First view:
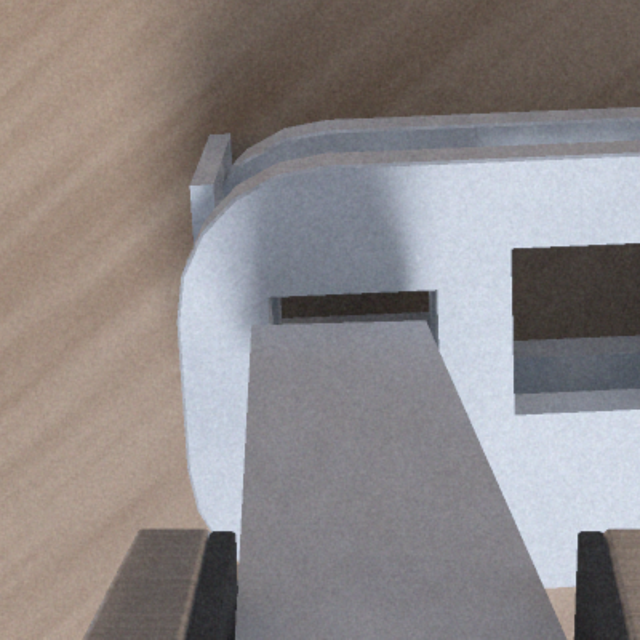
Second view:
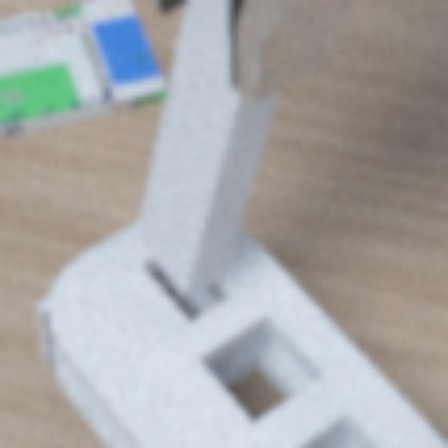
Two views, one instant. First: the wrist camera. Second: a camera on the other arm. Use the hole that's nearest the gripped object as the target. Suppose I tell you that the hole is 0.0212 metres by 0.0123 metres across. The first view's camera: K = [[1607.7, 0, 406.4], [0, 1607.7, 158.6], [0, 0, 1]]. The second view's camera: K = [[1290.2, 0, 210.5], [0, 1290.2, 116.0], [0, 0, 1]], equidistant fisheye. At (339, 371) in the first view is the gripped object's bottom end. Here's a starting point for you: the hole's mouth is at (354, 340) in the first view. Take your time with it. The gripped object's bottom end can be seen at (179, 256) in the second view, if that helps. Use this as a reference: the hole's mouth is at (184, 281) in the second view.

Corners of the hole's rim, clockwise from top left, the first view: (267, 297), (437, 289), (440, 382), (272, 389)
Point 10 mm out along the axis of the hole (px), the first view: (354, 368)
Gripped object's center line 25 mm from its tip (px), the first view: (349, 430)
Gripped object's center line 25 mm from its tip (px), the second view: (196, 195)
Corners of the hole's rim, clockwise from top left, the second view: (140, 265), (179, 242), (229, 298), (190, 322)
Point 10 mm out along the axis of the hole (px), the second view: (185, 259)
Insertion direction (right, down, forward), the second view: [-0.05, 0.65, 0.76]
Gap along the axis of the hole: 0.97 cm
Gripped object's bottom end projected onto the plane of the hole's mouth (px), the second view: (178, 277)
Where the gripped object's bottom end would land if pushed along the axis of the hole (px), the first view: (340, 344)
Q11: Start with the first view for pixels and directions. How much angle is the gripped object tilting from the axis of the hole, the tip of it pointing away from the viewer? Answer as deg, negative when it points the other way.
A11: +6.7
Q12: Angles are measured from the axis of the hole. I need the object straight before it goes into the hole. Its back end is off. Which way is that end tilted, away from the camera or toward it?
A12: Toward the camera.
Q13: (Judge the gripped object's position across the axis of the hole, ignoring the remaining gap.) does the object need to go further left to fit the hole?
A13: no
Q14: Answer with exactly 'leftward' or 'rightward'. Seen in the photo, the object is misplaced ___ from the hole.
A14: leftward
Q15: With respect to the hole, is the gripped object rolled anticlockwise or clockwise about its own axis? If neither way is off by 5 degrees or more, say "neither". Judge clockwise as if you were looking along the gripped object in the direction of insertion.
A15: neither
